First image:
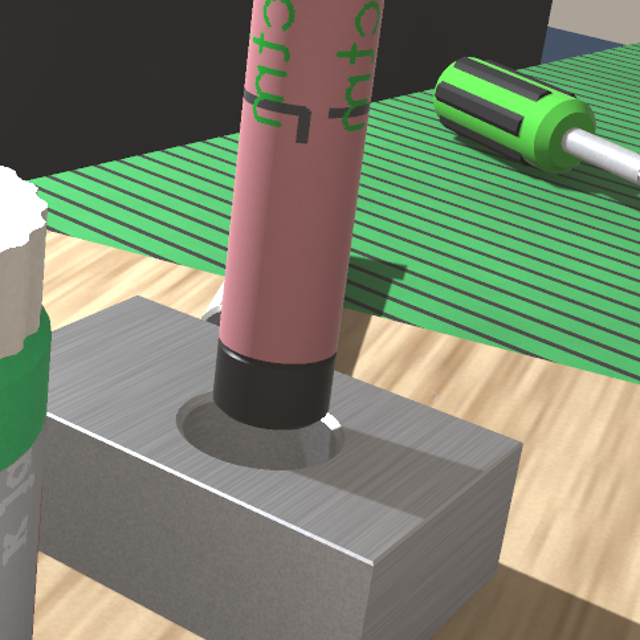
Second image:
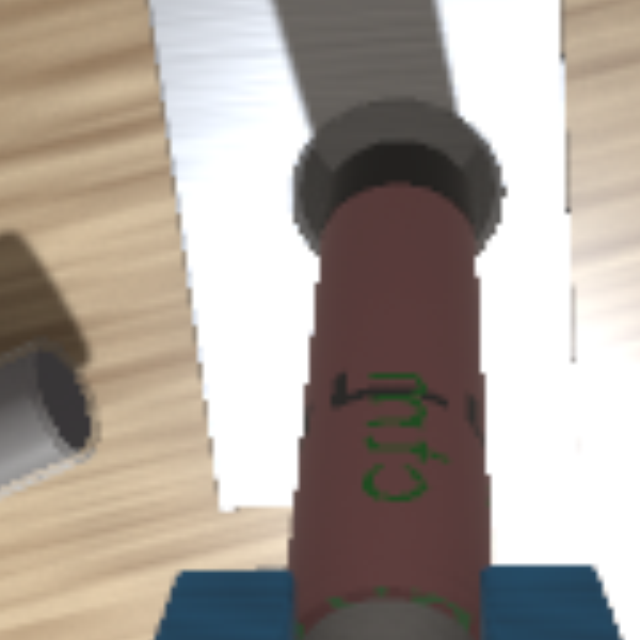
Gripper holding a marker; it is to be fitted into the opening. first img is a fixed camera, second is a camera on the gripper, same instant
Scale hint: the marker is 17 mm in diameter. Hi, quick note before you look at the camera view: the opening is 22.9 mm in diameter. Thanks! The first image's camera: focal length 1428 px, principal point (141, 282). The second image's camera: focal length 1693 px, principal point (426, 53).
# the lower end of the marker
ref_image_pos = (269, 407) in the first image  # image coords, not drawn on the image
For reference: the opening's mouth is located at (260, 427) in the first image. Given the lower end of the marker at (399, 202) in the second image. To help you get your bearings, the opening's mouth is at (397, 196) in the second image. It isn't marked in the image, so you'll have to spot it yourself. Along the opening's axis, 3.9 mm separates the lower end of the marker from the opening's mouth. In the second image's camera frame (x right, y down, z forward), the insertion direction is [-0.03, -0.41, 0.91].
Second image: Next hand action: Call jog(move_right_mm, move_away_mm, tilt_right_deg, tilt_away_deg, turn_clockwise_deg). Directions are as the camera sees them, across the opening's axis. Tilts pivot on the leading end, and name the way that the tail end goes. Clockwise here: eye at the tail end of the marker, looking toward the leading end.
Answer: jog(-0.2, 1.4, 1, -2, 0)
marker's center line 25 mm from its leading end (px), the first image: (289, 245)
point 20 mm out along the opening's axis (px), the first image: (276, 303)
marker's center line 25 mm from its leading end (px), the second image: (396, 330)
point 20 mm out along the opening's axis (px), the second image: (399, 287)
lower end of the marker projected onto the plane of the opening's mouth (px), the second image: (399, 185)
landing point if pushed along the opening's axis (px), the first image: (266, 430)

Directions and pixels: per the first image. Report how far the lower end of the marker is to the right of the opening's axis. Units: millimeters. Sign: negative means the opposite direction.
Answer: +1.0

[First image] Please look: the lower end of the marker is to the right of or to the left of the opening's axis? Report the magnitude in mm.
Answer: 1.0 mm right

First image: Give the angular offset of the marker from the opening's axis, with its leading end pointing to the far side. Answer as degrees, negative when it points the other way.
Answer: -2
